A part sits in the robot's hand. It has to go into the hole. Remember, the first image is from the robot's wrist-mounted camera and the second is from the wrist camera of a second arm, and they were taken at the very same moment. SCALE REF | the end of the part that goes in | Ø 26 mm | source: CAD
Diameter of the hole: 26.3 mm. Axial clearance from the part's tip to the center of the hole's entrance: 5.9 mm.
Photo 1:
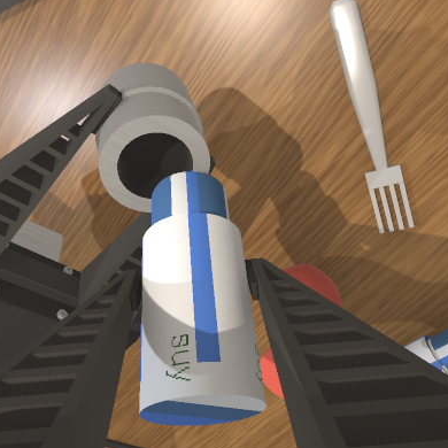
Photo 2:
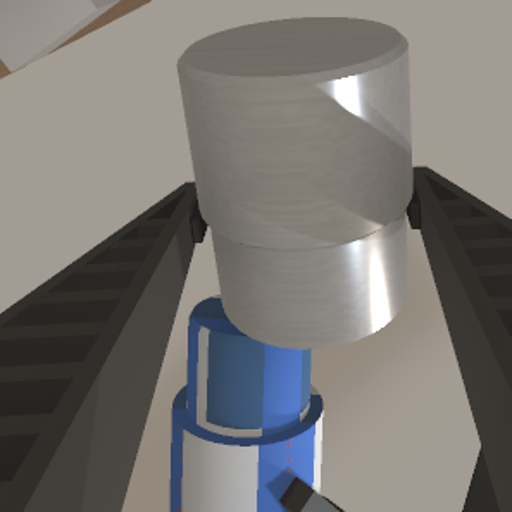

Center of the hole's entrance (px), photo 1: (155, 167)
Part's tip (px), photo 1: (188, 195)
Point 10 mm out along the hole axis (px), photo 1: (158, 182)
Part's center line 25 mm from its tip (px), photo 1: (193, 256)
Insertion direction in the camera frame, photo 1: [-0.17, -0.57, 0.80]
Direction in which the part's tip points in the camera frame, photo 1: [-0.06, -0.79, 0.61]
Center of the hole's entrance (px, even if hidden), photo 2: (314, 284)
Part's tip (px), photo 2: (251, 311)
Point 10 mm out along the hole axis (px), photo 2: (318, 323)
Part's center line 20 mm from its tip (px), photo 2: (248, 403)
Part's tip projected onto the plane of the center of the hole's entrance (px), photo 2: (248, 288)
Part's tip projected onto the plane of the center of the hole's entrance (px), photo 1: (186, 186)
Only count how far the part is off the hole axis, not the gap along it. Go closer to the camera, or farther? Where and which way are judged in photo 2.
Closer.
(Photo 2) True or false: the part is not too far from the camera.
False
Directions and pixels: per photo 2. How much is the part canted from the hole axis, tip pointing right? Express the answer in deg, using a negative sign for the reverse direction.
8
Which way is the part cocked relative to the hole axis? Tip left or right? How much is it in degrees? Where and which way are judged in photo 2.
8° right
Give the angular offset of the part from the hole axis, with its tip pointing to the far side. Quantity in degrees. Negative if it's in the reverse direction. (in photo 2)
16
